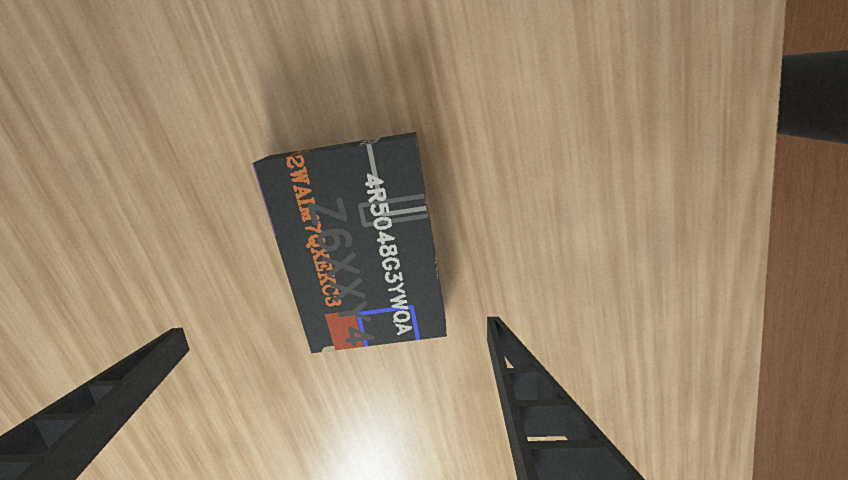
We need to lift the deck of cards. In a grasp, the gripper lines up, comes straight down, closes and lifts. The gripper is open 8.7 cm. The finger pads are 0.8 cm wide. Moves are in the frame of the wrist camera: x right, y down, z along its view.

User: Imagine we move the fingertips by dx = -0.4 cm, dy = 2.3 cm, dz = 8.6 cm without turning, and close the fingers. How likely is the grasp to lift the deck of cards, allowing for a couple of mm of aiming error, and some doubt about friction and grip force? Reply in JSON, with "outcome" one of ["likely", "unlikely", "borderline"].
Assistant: {"outcome": "borderline"}

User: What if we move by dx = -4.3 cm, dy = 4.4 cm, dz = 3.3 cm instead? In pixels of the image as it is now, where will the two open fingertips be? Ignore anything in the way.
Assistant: (123, 434) and (354, 427)

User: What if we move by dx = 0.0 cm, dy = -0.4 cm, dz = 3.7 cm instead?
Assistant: (243, 303) and (471, 294)

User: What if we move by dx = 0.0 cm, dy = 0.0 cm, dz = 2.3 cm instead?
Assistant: (223, 322) and (475, 313)

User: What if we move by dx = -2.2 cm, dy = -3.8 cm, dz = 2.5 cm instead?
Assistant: (165, 214) and (412, 203)
